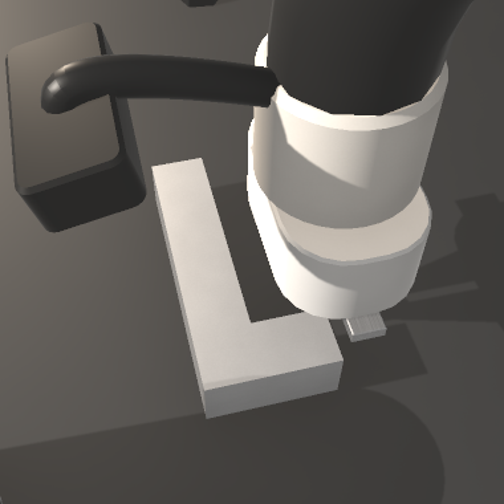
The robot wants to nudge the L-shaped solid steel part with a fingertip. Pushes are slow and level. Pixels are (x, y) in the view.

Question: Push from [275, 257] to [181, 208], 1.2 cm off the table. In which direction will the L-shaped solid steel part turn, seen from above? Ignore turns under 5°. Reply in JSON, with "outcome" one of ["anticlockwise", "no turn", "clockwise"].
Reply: {"outcome": "anticlockwise"}
